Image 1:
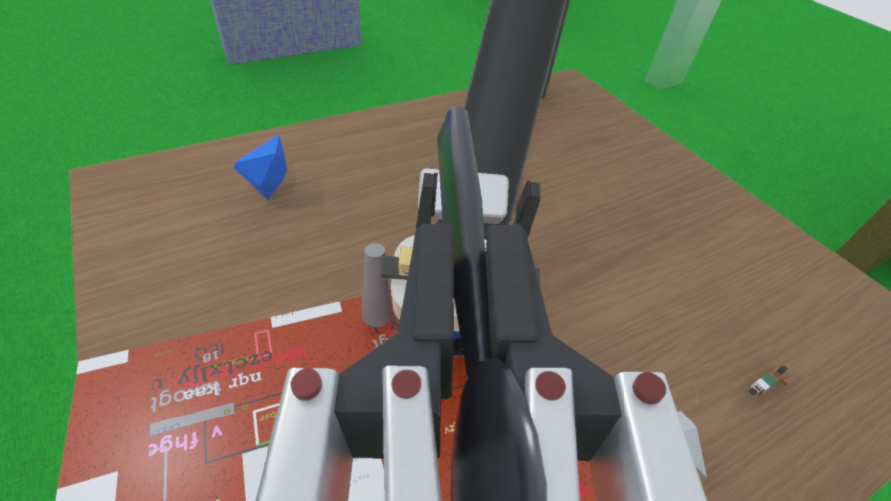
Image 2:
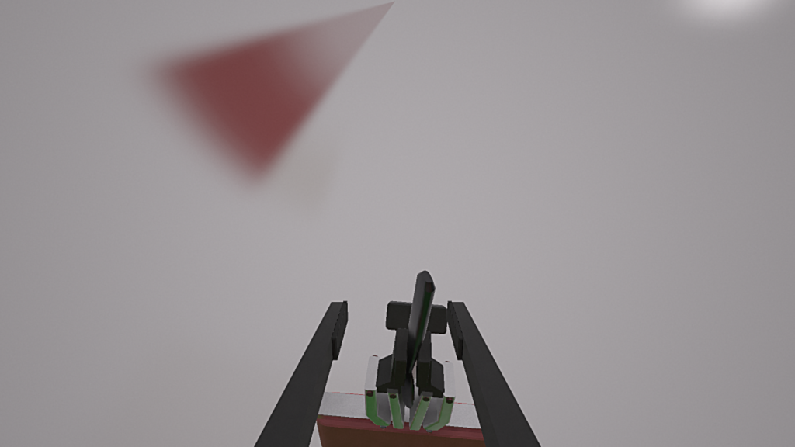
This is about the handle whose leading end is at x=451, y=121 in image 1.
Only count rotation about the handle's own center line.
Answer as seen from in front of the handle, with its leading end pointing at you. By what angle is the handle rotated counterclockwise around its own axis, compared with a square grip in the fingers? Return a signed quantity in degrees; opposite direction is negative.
23
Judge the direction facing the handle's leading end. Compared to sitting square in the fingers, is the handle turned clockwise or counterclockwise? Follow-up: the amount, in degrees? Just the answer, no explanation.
23° counterclockwise
